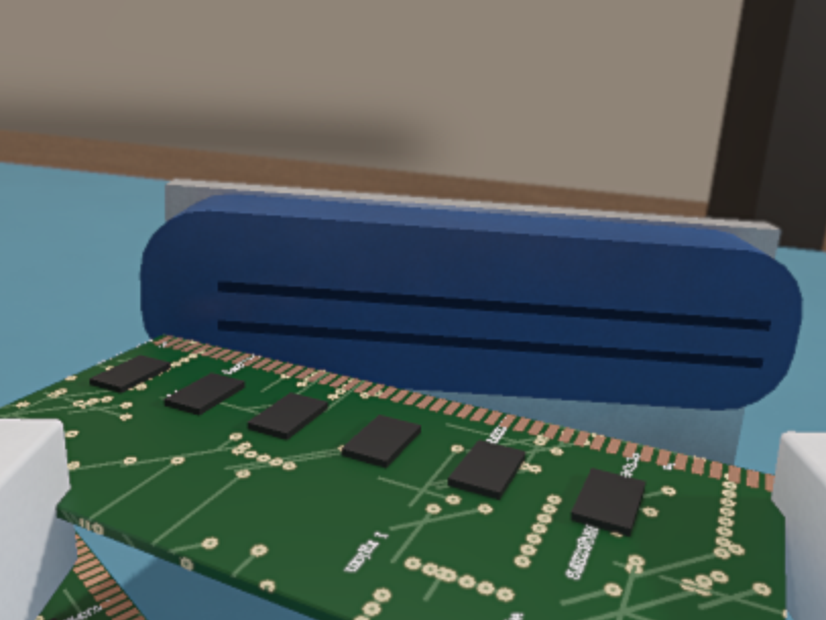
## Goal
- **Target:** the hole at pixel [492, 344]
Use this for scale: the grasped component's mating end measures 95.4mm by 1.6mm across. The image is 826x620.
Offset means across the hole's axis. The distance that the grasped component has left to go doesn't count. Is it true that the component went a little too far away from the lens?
No
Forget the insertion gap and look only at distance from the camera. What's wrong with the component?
Too close to the camera.
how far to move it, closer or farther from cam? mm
farther, 2.7 mm
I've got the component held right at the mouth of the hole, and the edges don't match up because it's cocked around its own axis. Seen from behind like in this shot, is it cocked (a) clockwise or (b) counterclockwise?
b
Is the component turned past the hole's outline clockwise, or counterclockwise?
counterclockwise
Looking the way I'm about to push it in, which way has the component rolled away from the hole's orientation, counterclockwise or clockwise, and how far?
Counterclockwise, 3°.
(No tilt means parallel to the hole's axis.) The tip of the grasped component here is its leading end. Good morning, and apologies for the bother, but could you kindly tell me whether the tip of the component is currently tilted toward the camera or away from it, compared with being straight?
Away
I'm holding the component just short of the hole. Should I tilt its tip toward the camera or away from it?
Toward the camera.
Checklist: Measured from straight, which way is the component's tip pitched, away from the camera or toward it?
The tip is pitched 3° away from the camera.
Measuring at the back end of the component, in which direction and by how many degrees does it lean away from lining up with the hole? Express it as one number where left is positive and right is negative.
+25°
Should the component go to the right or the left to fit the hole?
It should go to the right.
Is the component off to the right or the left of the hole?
It's off to the left.
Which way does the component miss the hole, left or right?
left
